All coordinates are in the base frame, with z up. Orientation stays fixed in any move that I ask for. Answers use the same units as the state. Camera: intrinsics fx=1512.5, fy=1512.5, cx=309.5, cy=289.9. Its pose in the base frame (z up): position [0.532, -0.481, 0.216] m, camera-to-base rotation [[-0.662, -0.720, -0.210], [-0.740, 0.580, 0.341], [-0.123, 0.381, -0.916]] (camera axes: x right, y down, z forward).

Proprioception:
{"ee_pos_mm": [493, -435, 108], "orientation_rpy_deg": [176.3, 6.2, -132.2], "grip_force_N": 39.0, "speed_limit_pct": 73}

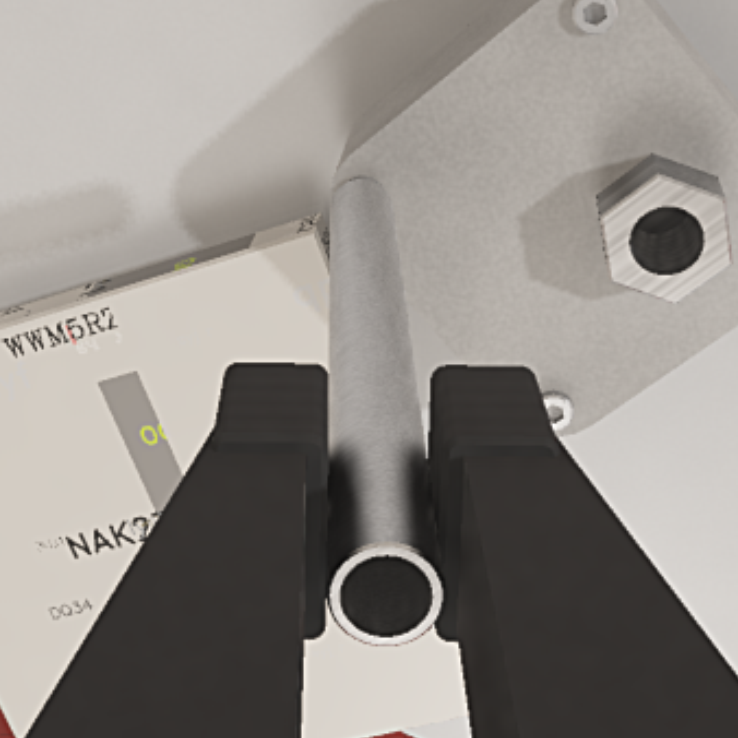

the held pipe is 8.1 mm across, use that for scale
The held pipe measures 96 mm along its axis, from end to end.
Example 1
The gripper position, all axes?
[493, -435, 108]
